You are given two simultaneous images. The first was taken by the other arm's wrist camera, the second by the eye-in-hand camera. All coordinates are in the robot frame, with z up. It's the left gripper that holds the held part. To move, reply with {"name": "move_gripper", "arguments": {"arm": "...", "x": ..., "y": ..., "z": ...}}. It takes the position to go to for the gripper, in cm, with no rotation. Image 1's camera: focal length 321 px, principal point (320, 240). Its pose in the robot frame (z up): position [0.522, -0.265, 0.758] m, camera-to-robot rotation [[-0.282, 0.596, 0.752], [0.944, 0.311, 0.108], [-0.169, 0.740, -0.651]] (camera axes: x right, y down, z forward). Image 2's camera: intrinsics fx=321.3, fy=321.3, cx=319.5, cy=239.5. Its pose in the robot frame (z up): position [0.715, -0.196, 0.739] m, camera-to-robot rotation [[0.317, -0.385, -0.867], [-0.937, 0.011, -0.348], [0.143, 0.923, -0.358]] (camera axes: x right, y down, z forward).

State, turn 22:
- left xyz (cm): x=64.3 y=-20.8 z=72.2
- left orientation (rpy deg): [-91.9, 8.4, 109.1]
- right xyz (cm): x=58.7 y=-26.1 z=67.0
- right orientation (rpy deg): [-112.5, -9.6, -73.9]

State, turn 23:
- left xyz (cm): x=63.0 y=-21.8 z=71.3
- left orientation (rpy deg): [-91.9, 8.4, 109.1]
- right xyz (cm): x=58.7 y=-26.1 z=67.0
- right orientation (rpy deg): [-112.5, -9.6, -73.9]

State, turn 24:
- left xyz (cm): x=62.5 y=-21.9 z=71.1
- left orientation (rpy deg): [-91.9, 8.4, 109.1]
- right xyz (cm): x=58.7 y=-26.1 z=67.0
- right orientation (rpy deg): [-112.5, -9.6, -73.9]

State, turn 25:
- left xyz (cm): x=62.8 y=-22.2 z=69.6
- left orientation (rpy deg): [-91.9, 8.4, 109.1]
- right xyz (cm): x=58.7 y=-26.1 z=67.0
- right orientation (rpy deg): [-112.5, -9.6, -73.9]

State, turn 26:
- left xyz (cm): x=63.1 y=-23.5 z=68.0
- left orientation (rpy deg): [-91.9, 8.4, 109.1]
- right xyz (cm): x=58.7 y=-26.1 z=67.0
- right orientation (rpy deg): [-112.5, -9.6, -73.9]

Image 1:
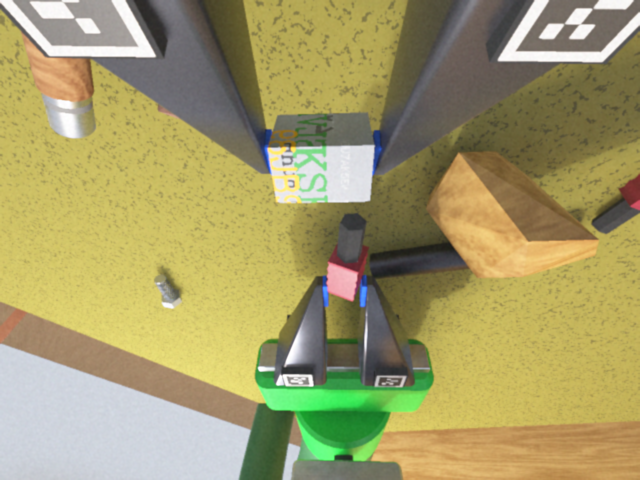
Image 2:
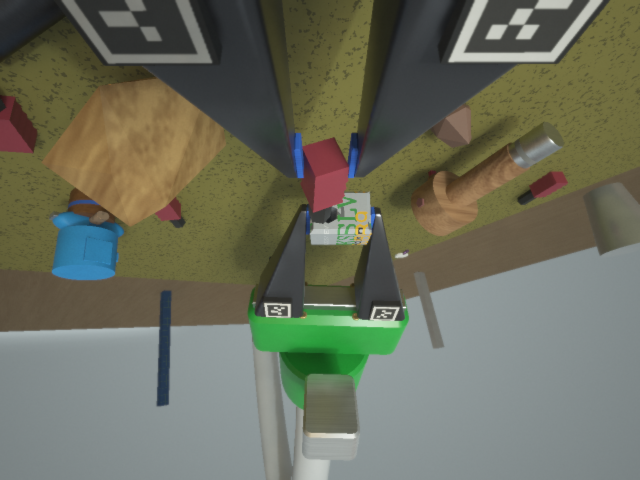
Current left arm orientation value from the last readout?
[-91.9, 8.4, 109.1]
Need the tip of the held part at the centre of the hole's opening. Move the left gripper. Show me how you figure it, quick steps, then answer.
Now at x=63.1 y=-23.5 z=68.0
Move by x=-0.8 y=-0.8 z=-0.5
x: 63.1 - 0.8 = 62.3
y: -23.5 - 0.8 = -24.3
z: 68.0 - 0.5 = 67.5
Answer: {"name": "move_gripper", "arguments": {"arm": "left", "x": 62.3, "y": -24.3, "z": 67.5}}
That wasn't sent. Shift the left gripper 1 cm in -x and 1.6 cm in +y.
{"name": "move_gripper", "arguments": {"arm": "left", "x": 62.1, "y": -21.9, "z": 68.0}}
